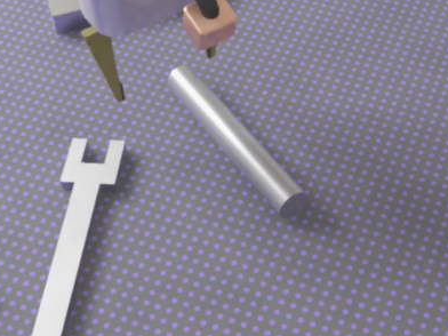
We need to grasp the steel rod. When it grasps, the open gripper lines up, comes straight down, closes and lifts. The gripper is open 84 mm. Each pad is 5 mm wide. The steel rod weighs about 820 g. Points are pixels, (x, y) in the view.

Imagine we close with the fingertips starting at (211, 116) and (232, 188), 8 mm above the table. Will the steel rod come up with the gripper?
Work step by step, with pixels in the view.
Way in: a finger hits the steel rod at (209, 102).
Answer: No
